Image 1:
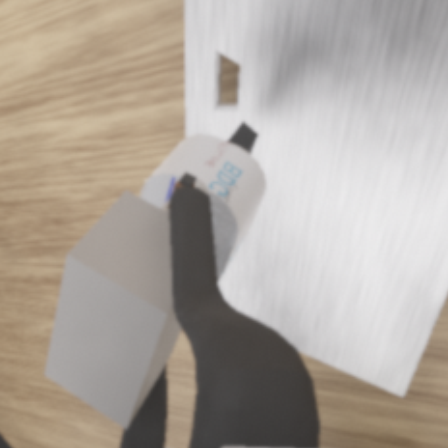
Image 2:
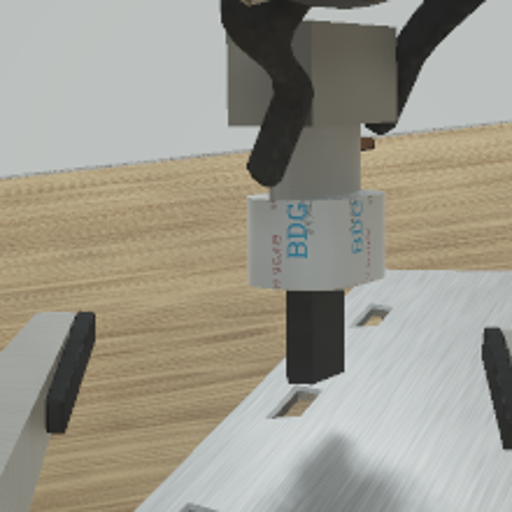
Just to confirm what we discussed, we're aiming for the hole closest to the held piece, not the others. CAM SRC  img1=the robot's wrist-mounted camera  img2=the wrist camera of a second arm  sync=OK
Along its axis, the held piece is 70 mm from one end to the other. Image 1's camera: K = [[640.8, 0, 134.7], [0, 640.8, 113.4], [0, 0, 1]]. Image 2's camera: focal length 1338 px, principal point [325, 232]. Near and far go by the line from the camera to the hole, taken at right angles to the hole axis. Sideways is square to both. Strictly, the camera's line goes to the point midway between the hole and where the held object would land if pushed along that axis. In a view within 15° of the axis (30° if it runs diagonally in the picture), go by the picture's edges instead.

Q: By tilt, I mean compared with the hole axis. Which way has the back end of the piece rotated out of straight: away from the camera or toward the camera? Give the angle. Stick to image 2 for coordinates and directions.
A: Away from the camera, 8°
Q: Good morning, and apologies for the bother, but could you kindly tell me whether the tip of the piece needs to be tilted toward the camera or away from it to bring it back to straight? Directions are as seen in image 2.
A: Away
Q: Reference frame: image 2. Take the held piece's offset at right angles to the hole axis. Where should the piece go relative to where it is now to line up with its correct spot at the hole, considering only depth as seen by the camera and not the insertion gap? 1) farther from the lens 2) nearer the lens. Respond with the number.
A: 1
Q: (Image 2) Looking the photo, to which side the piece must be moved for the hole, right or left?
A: Left
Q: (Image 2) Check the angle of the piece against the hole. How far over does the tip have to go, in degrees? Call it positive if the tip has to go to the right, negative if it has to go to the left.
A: +4°
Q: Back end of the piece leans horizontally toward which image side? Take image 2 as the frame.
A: Right
